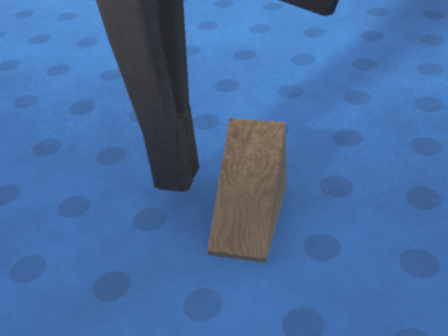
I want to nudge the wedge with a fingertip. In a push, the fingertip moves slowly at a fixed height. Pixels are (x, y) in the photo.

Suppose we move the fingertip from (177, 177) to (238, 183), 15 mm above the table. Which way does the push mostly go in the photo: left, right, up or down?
right

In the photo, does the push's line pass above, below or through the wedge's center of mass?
Through it

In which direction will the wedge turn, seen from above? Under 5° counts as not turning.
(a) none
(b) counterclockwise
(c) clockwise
a
